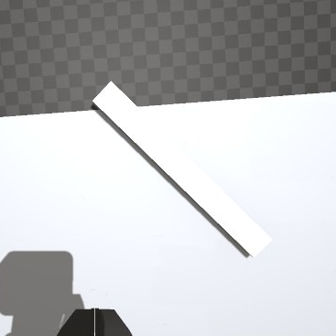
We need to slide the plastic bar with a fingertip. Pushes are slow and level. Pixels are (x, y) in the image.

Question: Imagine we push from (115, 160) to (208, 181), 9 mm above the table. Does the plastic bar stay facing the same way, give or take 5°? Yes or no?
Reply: Yes

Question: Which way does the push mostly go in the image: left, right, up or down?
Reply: right
